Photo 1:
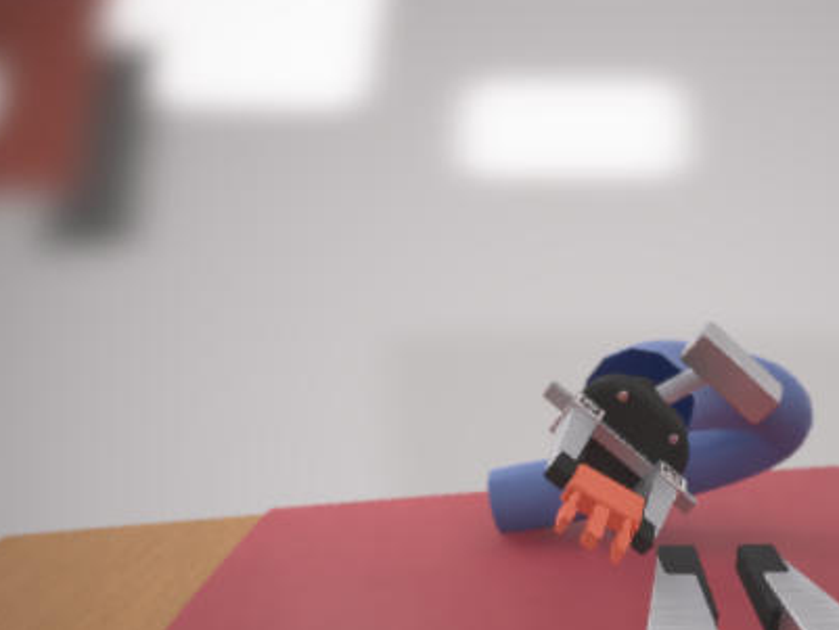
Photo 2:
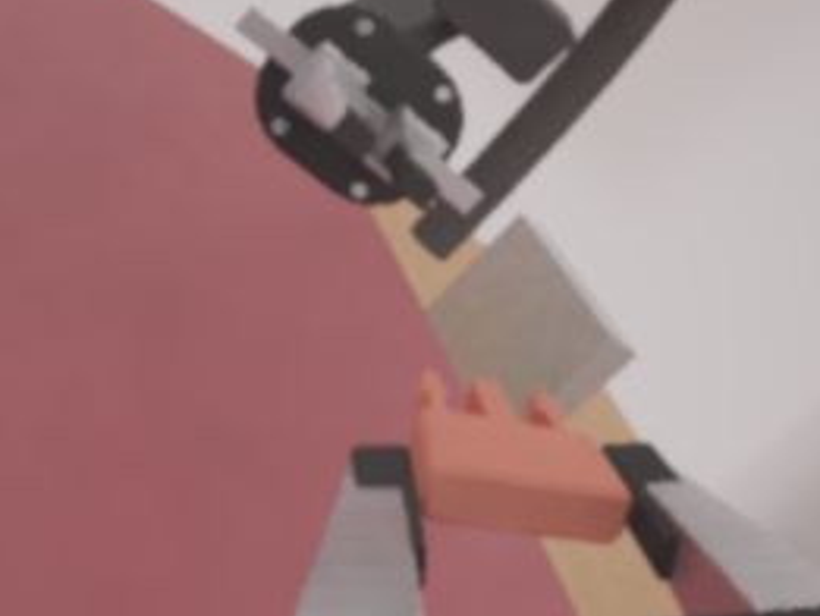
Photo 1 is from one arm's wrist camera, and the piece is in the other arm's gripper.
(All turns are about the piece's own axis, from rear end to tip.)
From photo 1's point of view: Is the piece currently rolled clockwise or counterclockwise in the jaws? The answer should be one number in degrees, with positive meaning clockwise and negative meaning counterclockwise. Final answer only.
-10

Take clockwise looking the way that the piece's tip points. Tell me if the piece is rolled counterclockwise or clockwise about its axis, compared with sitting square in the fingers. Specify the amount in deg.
Clockwise, 10 degrees

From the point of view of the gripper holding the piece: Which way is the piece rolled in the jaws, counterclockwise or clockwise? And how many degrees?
Clockwise, 10 degrees
